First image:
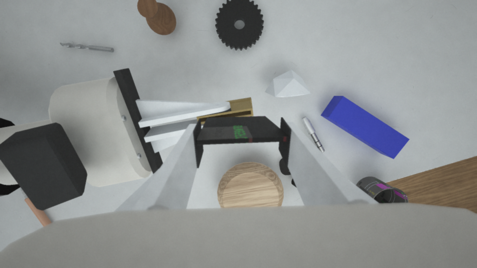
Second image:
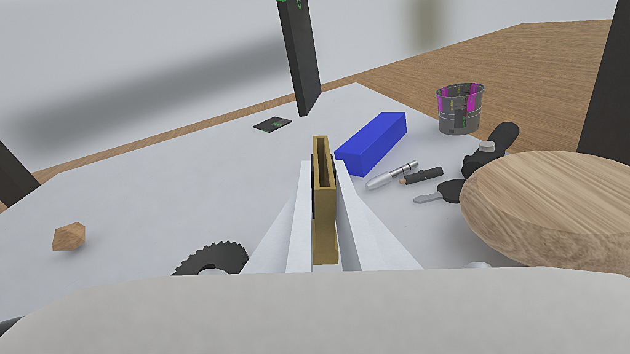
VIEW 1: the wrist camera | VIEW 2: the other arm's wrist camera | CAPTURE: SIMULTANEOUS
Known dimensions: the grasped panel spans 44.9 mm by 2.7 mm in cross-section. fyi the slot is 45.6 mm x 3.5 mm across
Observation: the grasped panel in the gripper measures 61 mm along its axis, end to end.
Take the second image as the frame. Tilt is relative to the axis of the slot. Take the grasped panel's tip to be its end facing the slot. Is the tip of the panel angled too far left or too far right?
Too far right
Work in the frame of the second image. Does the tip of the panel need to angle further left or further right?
Further left
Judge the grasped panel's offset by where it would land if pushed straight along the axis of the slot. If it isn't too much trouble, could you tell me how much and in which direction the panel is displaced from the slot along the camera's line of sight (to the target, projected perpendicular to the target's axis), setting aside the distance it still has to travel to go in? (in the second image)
10 mm away from the camera
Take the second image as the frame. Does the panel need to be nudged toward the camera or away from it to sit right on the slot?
Toward it
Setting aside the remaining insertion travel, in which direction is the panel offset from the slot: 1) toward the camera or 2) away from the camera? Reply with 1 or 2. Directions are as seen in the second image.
2
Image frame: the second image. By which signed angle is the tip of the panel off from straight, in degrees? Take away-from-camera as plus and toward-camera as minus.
-4°
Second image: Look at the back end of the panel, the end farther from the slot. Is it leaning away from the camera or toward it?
Away
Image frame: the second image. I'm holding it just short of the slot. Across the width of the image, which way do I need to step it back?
To the right.
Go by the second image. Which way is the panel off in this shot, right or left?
It's off to the left.
